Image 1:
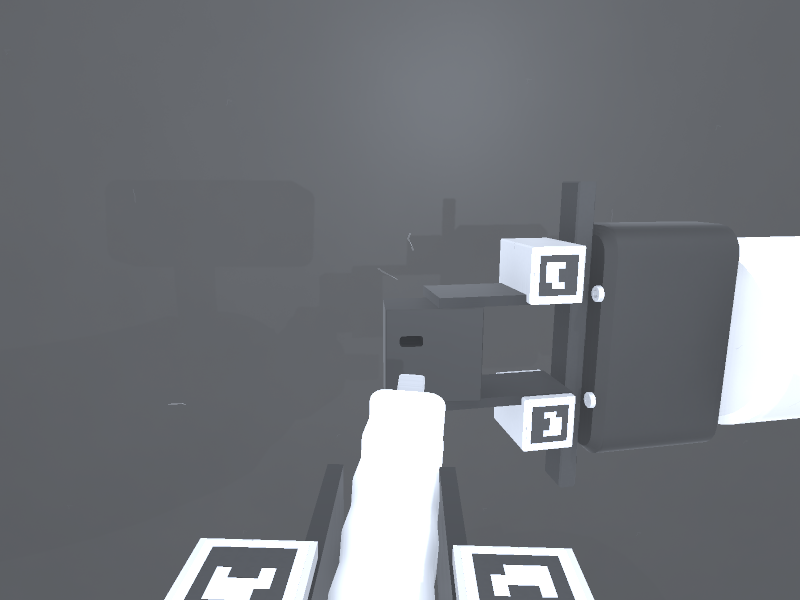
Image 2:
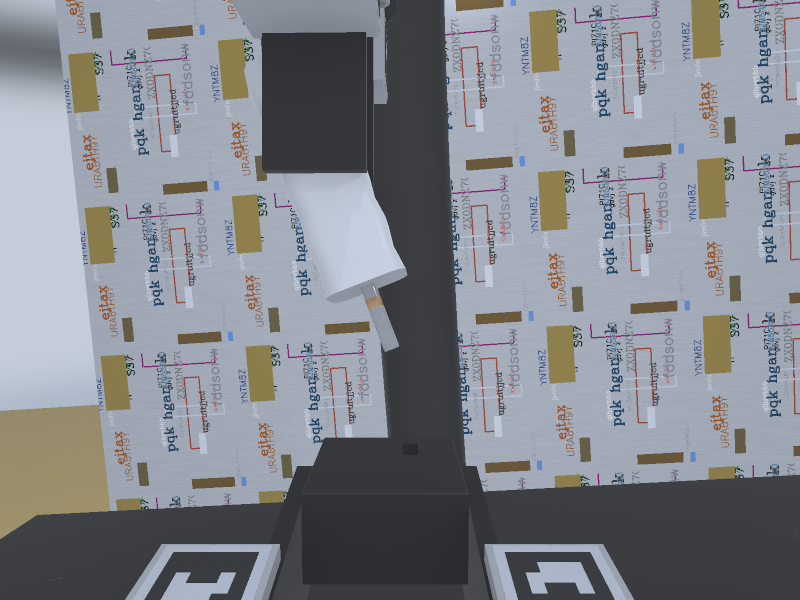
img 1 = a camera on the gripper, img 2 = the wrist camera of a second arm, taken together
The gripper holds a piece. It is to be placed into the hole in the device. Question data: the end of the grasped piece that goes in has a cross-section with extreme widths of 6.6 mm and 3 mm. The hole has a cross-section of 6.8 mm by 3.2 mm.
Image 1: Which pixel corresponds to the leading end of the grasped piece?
[412, 378]
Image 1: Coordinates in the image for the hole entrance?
[411, 341]
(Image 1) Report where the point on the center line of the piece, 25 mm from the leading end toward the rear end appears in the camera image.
[402, 455]
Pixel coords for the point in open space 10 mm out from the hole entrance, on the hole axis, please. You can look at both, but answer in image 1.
[414, 351]
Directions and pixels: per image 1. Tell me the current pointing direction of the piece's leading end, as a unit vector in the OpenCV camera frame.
[0.10, -0.54, 0.83]
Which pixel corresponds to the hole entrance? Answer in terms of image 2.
[410, 449]
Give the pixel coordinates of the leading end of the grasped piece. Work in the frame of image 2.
[392, 349]
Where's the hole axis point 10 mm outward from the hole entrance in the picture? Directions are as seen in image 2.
[410, 401]
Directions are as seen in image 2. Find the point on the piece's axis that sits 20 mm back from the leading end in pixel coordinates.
[358, 260]
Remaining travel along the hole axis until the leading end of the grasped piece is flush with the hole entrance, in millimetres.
20.7 mm
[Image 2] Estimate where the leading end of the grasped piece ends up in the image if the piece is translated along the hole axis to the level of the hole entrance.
[392, 446]
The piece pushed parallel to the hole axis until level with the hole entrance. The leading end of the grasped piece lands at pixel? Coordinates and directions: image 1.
[405, 354]
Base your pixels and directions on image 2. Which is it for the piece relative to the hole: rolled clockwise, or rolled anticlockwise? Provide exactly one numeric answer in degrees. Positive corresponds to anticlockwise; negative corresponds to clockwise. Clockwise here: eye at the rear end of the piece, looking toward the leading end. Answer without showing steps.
-1
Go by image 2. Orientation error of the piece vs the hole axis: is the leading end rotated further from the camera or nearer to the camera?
Nearer
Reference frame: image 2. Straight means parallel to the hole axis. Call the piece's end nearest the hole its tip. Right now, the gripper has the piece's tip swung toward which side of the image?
Right
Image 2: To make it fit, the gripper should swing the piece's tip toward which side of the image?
Left
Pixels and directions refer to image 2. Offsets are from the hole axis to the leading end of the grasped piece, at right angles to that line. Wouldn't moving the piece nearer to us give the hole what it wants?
Yes
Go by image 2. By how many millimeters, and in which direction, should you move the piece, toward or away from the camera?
1.7 mm toward the camera
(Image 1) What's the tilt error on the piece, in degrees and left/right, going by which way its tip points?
15° right
